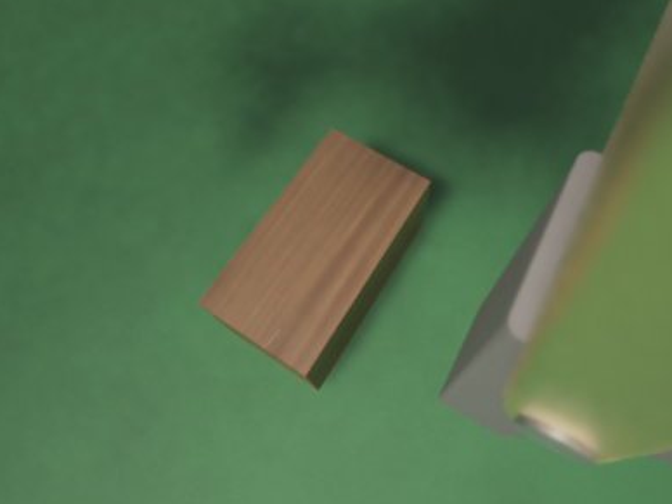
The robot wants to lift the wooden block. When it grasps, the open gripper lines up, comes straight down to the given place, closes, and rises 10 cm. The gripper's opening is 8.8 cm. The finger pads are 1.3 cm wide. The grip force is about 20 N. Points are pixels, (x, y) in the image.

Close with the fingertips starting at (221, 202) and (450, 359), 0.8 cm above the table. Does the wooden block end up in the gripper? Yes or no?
Yes
